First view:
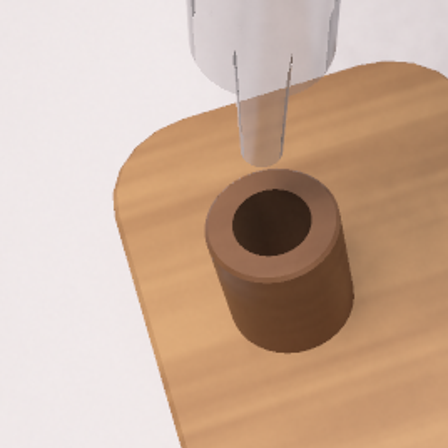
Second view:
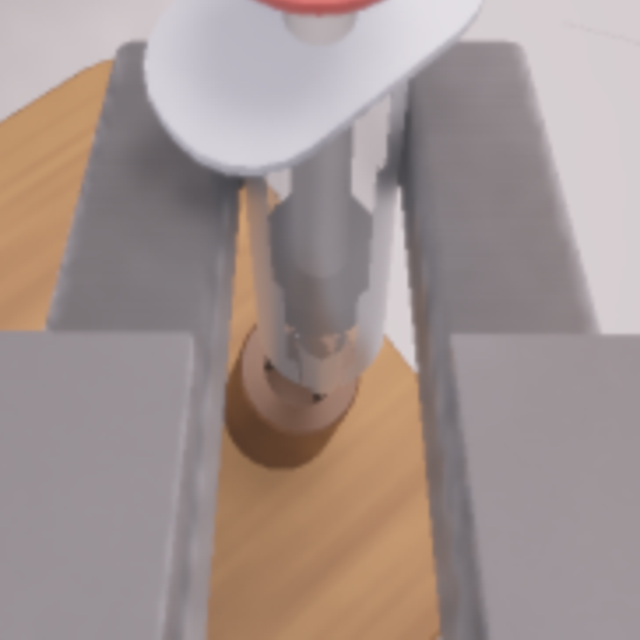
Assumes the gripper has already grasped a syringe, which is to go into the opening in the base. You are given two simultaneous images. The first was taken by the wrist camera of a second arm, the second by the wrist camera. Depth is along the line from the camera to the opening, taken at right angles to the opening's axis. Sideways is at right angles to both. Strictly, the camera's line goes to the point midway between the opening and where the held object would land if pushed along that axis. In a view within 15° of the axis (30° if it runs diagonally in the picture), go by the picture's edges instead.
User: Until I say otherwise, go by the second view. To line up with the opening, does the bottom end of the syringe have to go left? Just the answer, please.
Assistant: Yes
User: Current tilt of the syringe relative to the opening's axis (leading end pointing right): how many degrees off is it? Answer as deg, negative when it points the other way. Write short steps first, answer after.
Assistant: Leading end at [321, 374]
50 mm back along its center line: [320, 190]
If it were straight, that would be at [424, 195]
The difference has a component of 92.4 px left
At about 12.32 px/mm, that's 92.4 / 12.32 = 7.5 mm
Its tail end leans asin(7.5 / 50) = 9° that way, so its leading end points right
=> +9
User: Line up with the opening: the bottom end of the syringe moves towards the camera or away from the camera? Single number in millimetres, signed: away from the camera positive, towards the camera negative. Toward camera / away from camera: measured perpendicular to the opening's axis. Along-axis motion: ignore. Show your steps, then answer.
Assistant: The second view: leading end at [321, 374], opening at [300, 368]
The first view: leading end at [261, 149], opening at [271, 222]
Let g be the gap along the axis, d the offset away from the second view's camera, and s the offset to the right in the second view
s ≈ 2.3 mm
In the second view it looks 0.6 mm out along the axis: 0.32 g + 0.95 d - 0.02 s = 0.6
In the first view it looks 7.1 mm out along the axis: 0.57 g - 0.34 d + 0.75 s = 7.1
Solving: g = 8.2 mm, d = -2.1 mm
=> +2.1
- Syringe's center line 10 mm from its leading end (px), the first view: [262, 89]
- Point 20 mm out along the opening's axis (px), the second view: [331, 309]
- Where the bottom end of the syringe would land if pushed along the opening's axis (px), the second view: [309, 396]
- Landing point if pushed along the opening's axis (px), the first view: [274, 197]
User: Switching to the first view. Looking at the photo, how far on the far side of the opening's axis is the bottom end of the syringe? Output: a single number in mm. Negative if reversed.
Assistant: +3.0
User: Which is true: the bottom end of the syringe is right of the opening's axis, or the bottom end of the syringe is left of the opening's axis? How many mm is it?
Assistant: 0.9 mm right
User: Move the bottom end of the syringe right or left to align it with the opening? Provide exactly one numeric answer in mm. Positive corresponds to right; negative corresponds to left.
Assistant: -0.9
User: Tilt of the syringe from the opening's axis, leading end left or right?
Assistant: Left
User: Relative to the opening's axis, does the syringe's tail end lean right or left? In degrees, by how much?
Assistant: 8 degrees right
